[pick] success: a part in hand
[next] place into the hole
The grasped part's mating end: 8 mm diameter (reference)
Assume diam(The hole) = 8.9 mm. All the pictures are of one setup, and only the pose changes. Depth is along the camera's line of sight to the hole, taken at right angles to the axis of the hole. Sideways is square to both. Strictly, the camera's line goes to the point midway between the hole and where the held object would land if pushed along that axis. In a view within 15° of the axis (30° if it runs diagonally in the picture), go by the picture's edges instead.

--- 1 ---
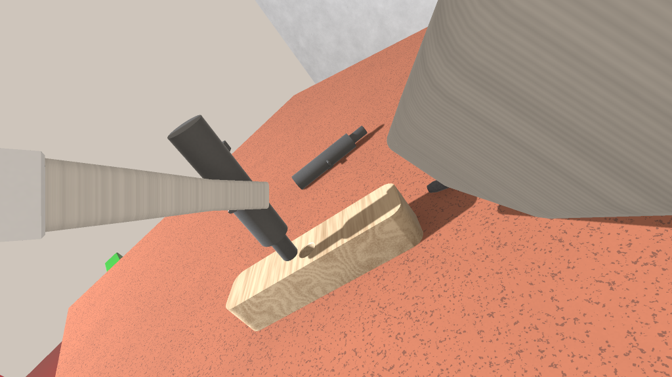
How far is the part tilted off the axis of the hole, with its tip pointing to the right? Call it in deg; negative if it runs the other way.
-5

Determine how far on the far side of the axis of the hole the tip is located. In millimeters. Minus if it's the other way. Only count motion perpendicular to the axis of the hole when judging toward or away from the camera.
-3.3

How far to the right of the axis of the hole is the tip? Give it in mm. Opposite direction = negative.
-6.9

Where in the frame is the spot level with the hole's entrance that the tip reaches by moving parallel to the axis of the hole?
(298, 262)

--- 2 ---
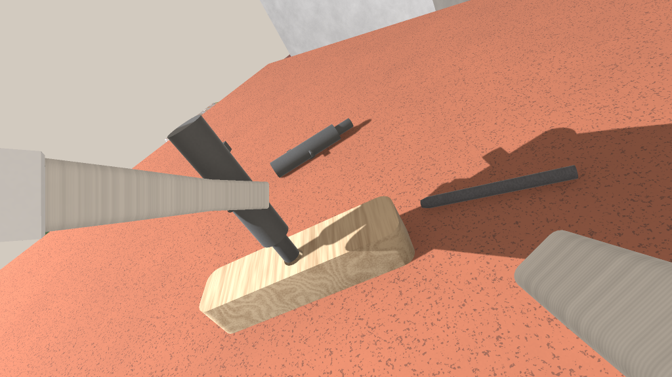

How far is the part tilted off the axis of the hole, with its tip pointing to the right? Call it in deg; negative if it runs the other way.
0

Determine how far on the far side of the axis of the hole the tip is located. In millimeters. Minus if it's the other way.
-0.2

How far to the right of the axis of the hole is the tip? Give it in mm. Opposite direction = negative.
-0.2

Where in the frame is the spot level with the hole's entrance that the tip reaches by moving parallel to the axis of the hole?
(293, 257)

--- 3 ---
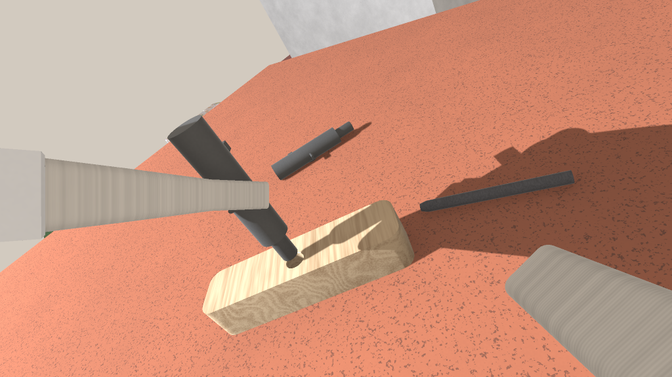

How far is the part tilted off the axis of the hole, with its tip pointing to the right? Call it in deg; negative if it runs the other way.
0

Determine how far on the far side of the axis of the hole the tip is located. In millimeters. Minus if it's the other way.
0.0

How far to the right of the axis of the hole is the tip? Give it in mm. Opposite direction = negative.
0.0

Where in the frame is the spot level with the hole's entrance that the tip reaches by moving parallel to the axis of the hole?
(295, 259)

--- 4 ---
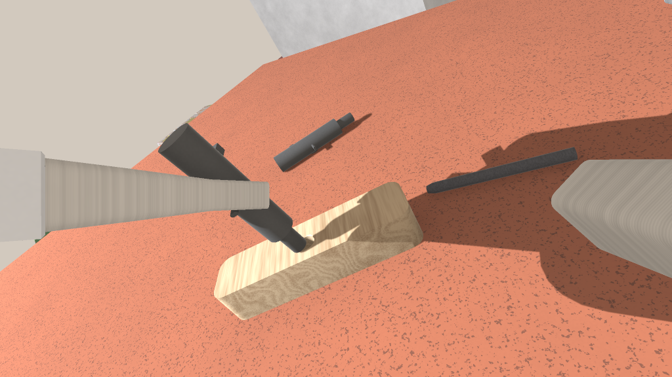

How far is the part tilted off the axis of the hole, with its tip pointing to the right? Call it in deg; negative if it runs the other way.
9

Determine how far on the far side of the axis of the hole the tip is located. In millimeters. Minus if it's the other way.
-1.4

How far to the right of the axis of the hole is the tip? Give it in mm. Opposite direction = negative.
-3.0

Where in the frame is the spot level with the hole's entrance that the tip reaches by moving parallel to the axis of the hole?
(301, 247)

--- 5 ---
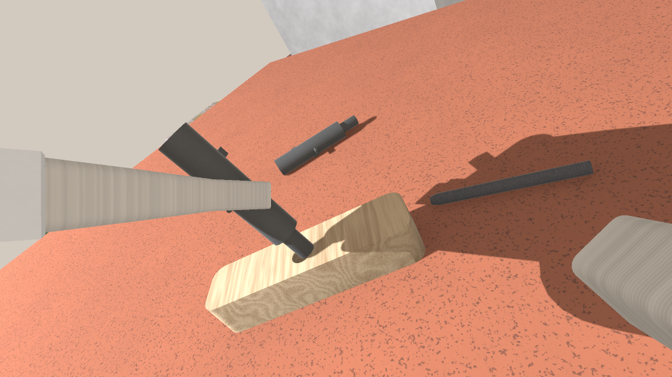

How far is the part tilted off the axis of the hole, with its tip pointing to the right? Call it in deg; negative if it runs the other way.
10

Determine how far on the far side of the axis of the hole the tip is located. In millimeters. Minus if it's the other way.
-2.6

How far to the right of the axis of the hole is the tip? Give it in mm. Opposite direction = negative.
3.0

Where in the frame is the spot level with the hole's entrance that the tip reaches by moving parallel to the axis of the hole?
(308, 252)

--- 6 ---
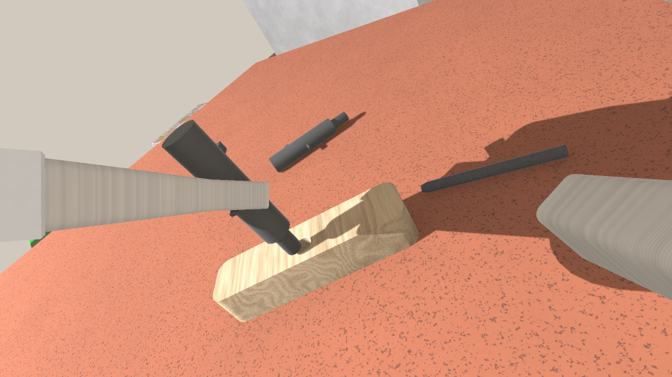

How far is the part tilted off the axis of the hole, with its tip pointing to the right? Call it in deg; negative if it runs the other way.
4

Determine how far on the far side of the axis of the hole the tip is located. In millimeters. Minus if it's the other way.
-1.6

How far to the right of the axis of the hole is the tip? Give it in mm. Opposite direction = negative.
-4.0

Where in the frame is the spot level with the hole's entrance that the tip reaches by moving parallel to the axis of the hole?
(297, 251)
